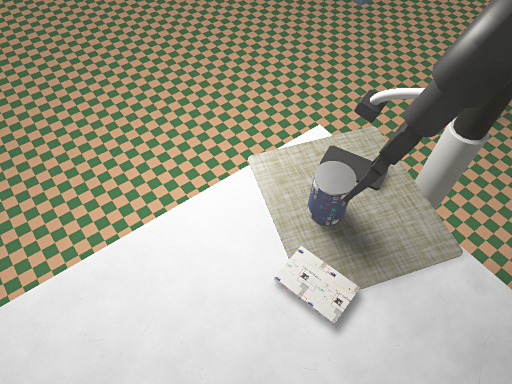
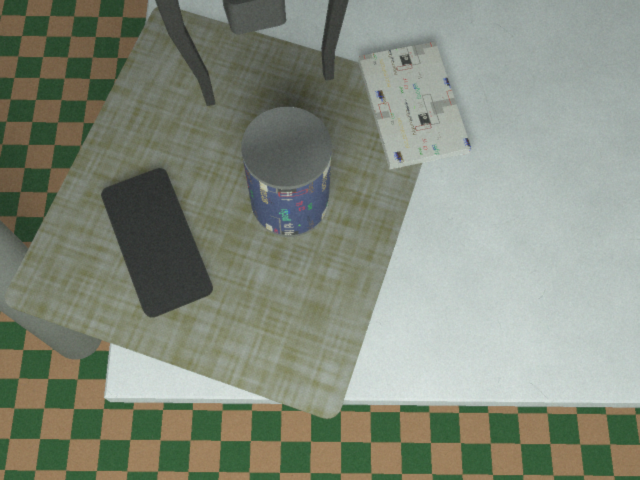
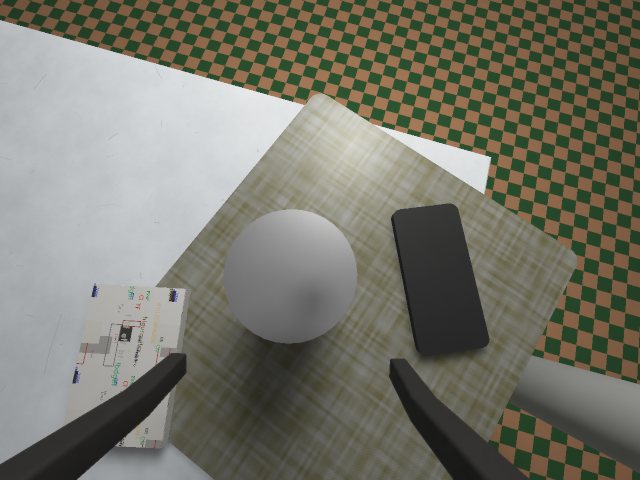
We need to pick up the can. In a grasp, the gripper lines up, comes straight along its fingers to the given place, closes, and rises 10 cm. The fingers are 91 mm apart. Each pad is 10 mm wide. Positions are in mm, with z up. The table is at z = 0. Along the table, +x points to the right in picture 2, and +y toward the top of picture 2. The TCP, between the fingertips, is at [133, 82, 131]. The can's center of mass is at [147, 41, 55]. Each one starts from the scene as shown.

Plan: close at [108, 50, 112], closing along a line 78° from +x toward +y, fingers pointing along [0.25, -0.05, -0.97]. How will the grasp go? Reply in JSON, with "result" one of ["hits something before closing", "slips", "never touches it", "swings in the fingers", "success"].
{"result": "never touches it"}

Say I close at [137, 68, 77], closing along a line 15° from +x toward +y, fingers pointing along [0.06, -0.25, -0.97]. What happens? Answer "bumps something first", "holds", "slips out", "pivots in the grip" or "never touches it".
slips out

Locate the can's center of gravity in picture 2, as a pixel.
[288, 175]

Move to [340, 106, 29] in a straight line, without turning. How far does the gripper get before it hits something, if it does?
About 49 mm

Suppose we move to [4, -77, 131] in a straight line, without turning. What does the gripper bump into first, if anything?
Nothing

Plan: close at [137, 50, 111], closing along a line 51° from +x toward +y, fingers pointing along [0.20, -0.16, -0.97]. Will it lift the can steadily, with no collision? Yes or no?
No

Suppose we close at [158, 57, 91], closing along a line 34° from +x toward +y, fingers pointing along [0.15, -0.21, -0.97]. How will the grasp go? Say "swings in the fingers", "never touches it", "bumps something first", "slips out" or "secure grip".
bumps something first

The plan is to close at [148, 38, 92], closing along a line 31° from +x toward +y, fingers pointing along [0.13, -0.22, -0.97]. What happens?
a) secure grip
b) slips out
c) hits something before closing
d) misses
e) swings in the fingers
a

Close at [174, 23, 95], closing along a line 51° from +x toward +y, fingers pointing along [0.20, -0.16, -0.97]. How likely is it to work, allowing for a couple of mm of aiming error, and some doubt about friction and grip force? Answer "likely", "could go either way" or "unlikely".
unlikely

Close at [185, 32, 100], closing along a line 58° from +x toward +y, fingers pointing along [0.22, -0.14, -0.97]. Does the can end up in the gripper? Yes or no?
No

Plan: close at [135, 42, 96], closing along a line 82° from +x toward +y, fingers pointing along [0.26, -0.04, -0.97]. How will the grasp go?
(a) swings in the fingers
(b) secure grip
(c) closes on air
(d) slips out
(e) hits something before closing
b

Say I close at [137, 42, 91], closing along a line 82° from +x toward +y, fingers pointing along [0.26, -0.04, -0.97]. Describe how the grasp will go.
It's held firmly, and lifts cleanly.

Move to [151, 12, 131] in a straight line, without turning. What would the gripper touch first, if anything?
Nothing

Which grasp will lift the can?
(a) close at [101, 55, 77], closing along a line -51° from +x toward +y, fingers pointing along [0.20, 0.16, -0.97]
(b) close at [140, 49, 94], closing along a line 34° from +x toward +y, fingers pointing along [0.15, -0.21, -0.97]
(b)
